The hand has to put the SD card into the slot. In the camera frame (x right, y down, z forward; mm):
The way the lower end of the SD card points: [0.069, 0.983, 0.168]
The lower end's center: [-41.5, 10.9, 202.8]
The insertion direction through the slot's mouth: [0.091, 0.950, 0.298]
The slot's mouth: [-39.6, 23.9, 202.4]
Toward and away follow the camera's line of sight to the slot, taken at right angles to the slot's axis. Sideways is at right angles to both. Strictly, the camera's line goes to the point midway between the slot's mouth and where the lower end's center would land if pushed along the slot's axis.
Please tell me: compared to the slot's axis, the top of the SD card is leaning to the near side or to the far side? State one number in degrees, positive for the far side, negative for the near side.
7
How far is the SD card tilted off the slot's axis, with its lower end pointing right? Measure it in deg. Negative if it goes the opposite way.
-3
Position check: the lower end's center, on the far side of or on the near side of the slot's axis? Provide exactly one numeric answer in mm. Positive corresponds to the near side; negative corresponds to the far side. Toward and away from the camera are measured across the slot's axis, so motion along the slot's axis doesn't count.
-4
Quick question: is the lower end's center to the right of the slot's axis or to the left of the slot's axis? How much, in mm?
0 mm
